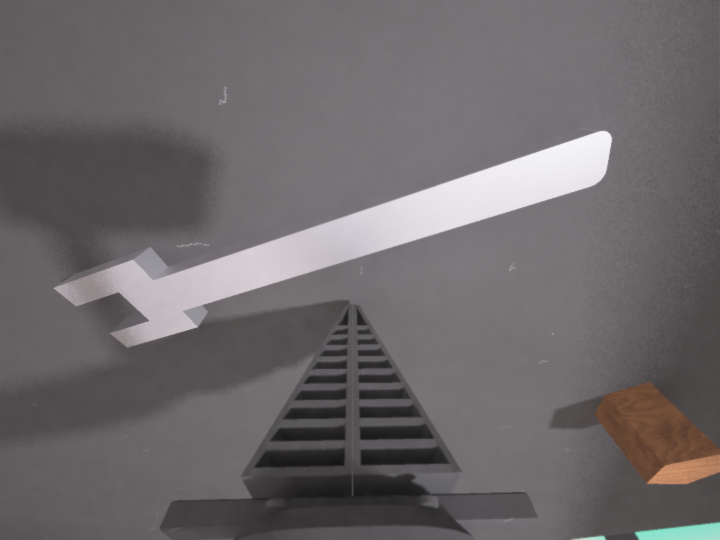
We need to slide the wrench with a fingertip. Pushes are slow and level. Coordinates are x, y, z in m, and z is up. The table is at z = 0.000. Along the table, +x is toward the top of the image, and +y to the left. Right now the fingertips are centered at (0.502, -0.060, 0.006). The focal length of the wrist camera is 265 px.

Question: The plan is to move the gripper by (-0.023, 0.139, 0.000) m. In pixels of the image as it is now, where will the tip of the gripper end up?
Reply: (101, 349)

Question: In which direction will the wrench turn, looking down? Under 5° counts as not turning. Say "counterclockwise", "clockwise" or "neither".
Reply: neither
